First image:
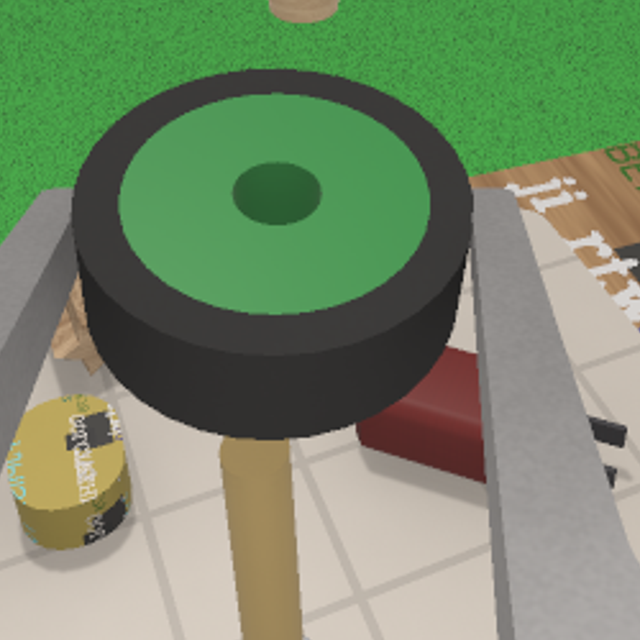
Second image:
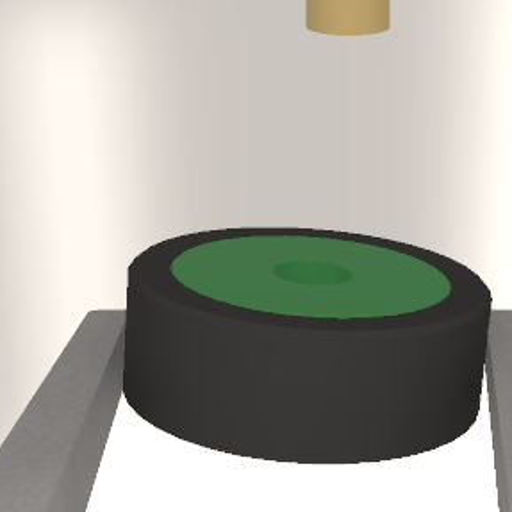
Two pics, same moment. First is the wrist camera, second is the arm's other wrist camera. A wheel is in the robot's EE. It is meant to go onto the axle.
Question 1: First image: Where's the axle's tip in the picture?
(254, 449)
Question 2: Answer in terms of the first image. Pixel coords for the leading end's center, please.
(275, 282)
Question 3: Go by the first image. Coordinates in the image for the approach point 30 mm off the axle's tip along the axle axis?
(239, 293)
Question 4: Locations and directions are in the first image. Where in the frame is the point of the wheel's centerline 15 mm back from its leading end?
(277, 198)
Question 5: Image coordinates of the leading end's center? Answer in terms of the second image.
(312, 272)
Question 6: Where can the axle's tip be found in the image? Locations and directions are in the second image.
(348, 26)
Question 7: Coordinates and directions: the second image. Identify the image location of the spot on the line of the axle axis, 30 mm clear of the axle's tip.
(348, 261)
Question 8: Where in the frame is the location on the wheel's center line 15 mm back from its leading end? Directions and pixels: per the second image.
(303, 382)
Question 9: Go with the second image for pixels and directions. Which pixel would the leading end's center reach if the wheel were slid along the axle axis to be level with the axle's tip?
(309, 25)
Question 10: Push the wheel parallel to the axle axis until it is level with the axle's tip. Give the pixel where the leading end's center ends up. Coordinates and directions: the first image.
(287, 448)
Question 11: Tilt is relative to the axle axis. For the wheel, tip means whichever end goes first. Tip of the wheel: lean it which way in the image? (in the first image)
Right
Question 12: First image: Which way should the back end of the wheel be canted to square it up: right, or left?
It should be canted left.
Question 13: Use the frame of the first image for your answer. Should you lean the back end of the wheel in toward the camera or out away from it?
away
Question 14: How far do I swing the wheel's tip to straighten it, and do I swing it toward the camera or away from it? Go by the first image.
7°, toward the camera
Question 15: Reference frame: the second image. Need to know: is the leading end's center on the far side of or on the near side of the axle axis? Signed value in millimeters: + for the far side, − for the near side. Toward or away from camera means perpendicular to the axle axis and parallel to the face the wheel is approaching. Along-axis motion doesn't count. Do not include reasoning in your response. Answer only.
+0.4
